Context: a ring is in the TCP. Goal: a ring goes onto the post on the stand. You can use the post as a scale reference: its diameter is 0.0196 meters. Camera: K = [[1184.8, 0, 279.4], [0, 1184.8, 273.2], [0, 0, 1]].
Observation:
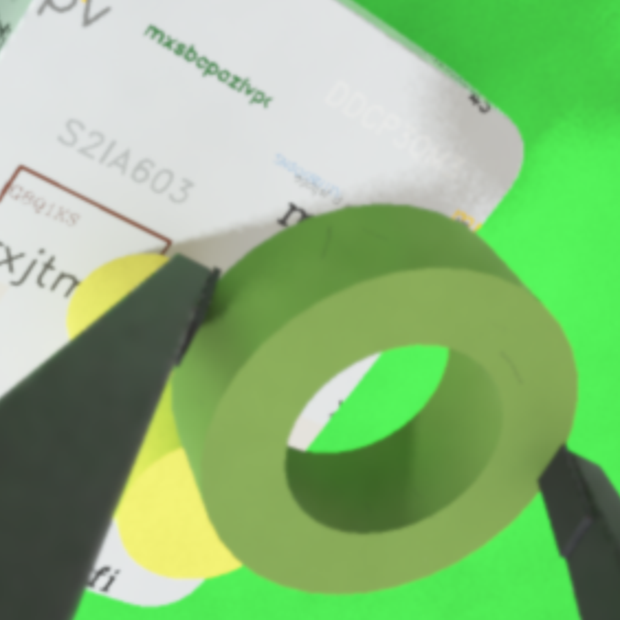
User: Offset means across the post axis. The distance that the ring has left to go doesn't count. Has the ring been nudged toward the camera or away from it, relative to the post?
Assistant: Toward it

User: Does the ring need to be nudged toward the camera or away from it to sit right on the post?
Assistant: Away from it

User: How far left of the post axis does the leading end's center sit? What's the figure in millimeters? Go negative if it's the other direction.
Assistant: -19.9

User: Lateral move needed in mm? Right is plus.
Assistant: -19.9 mm
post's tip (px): (207, 511)
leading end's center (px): (350, 366)
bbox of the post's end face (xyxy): [118, 439, 292, 579]
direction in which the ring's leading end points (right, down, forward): [-0.28, -0.49, 0.83]
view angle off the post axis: 43.2°
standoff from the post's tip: 5.3 mm
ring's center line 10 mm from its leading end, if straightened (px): (385, 426)
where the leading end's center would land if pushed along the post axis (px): (333, 338)
